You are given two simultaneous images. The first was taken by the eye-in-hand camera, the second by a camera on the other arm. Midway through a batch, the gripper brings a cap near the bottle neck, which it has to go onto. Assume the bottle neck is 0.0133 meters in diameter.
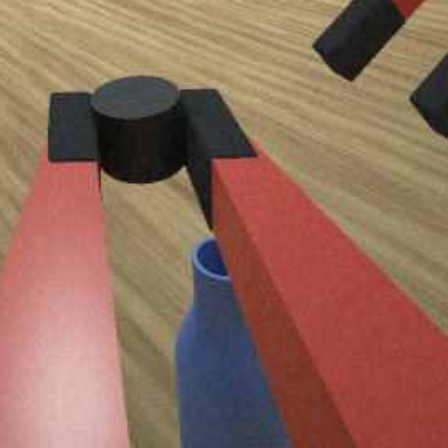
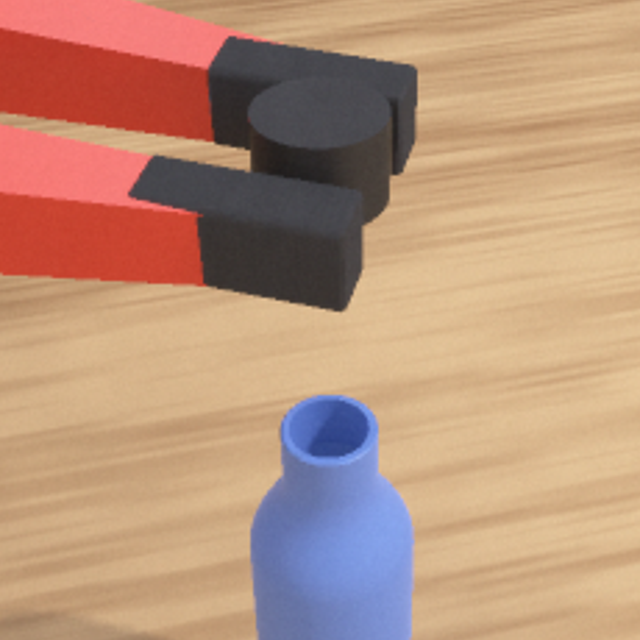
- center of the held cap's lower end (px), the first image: [142, 157]
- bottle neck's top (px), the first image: [222, 257]
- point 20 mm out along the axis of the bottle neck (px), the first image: [216, 166]
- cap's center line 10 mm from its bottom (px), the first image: [136, 110]
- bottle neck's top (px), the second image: [329, 428]
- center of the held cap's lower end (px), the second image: [321, 196]
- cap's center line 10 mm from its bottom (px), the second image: [320, 131]
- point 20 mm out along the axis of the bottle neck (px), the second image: [326, 317]
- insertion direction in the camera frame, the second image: [-0.02, 0.79, 0.62]
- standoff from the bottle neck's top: 26 mm
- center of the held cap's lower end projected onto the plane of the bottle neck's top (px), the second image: [325, 342]
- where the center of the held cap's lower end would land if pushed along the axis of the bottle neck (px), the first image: [152, 282]
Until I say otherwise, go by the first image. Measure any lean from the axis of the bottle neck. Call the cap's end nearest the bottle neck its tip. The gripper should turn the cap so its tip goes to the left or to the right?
So the tip goes to the left.
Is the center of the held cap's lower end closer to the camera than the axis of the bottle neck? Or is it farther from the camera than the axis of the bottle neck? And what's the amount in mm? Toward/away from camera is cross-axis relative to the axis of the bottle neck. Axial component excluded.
closer, 8 mm
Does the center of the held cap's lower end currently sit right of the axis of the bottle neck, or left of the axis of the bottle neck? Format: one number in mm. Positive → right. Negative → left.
-15
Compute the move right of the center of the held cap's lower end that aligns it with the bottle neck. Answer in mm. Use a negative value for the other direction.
15
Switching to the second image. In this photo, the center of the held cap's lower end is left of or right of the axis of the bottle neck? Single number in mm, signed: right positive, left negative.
0
